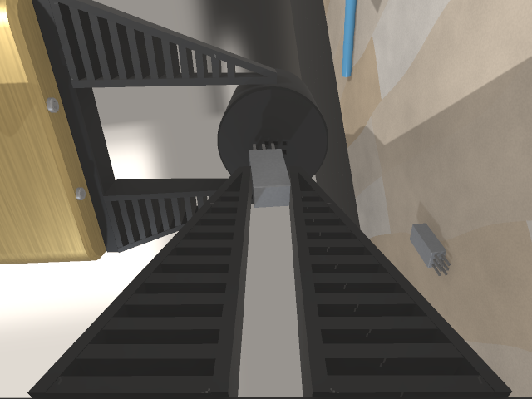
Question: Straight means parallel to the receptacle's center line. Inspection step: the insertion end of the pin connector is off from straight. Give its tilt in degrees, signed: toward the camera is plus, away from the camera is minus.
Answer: 7.0°
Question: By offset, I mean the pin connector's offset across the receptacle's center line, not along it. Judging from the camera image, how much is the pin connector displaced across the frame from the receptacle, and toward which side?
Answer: 5 mm toward the left
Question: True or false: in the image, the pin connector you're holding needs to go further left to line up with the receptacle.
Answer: False
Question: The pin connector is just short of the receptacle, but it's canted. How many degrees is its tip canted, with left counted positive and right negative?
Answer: +5.9°
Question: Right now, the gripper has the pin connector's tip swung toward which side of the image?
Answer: Left
